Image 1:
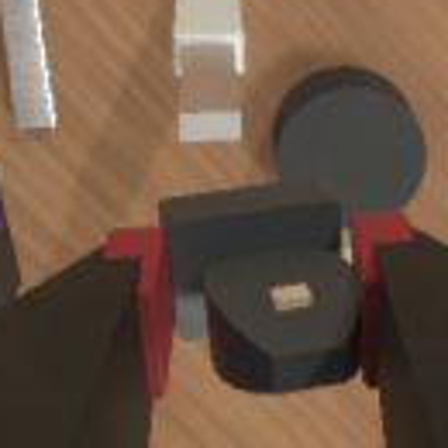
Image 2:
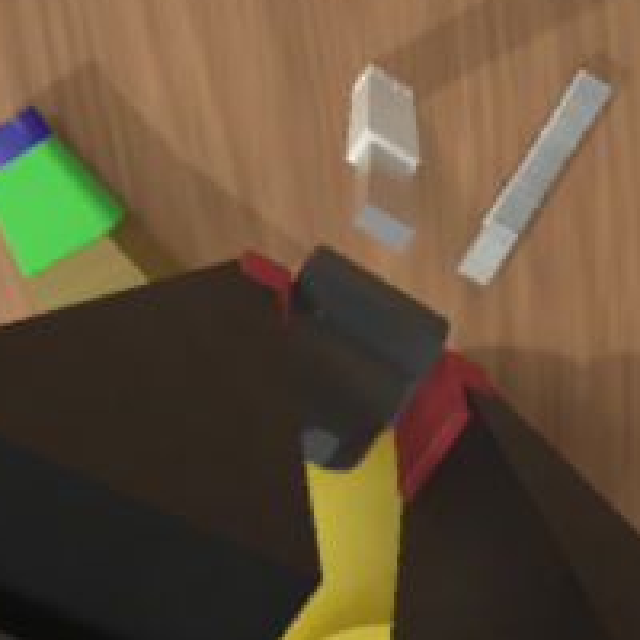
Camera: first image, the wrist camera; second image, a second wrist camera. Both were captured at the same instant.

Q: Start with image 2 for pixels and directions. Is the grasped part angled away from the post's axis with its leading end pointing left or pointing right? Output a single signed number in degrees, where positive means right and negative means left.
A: +10

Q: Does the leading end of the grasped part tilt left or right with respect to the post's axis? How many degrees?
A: right, 10°

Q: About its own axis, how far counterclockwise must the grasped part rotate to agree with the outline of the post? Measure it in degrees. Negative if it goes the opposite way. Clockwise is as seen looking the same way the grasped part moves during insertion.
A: -4

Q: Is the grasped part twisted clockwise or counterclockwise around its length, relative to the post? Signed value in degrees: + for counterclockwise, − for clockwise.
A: +4

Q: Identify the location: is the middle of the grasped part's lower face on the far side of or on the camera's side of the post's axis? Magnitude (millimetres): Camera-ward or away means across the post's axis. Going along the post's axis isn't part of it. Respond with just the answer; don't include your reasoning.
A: camera's side, 2.2 mm

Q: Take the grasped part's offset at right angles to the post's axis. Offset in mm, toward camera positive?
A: 2.2 mm

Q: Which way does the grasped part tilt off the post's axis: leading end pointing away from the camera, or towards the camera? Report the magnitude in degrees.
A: away, 3°

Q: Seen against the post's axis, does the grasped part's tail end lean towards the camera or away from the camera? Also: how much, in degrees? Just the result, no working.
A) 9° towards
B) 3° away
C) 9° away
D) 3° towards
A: D
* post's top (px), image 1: [210, 126]
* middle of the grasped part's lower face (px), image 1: [244, 244]
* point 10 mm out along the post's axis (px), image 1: [210, 146]
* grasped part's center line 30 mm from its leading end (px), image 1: [298, 348]
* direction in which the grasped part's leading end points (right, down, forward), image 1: [-0.14, -0.44, 0.89]
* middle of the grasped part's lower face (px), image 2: [358, 326]
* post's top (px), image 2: [384, 228]
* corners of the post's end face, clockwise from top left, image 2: [367, 202], [415, 232], [400, 253], [353, 224]
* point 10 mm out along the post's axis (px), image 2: [384, 247]
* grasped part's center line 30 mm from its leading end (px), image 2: [311, 417]
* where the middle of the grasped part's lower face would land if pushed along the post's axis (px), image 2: [363, 216]
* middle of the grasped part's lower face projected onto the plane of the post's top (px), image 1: [235, 124]
